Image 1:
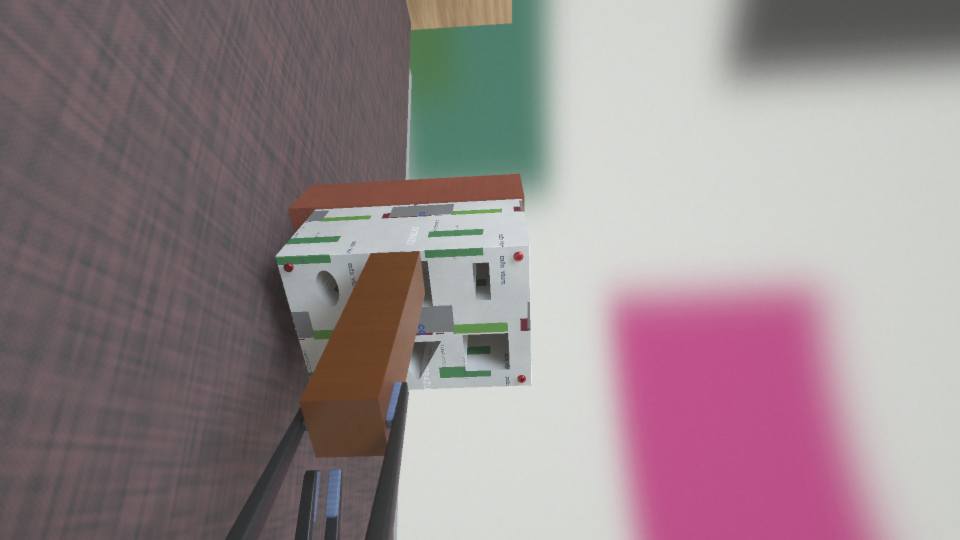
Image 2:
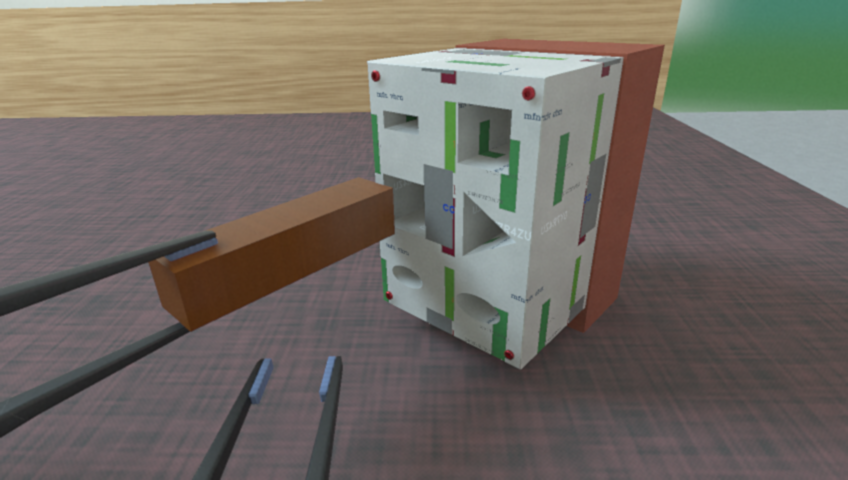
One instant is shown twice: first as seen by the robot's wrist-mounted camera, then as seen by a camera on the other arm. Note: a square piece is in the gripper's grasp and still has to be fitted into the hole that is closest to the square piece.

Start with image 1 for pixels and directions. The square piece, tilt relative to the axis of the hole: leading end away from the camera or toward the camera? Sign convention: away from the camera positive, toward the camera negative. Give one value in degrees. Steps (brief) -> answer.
Leading end at (398, 273)
50 mm back along its center line: (376, 338)
If it were straight, that would be at (376, 338)
The difference has a component of 0.0 px away from the camera
At about 2.19 px/mm, that's 0.0 / 2.19 = 0.0 mm
Its back end leans asin(0.0 / 50) = 0° that way
Final answer: 0
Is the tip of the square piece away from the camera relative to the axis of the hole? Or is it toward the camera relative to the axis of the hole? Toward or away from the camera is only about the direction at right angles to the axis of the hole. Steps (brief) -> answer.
Image 1: leading end at (398, 273), hole at (404, 285)
Image 2: leading end at (376, 205), hole at (404, 205)
Let g be the gap along the axis, d the offset away from image 1's camera, and s the offset to the right in image 1
s ≈ -4.2 mm
In image 1 it looks -4.4 mm out along the axis: 0.52 g + 0.86 d + 0.01 s = -4.4
In image 2 it looks 11.4 mm out along the axis: 0.75 g - 0.4 d - 0.53 s = 11.4
Solving: g = 7.2 mm, d = -9.4 mm
Final answer: toward
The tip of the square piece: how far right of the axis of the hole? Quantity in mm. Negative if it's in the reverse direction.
-4.2
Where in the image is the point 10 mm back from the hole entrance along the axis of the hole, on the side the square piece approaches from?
(400, 296)
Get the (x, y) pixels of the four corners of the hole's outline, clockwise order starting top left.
(373, 263), (427, 260), (433, 306), (382, 308)
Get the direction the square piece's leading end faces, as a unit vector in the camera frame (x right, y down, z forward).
[0.01, -0.47, 0.88]
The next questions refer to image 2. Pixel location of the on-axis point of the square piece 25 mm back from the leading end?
(333, 223)
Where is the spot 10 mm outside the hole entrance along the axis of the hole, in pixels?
(388, 212)
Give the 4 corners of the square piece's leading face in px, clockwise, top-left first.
(358, 177), (392, 187), (395, 234), (362, 221)
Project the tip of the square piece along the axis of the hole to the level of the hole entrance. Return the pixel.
(388, 200)
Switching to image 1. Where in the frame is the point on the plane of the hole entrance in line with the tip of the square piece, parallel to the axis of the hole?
(400, 266)
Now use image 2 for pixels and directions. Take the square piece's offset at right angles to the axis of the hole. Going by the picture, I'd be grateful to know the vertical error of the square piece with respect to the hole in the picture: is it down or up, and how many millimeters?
Up, 4.9 mm
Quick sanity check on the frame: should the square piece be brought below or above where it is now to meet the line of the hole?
Below
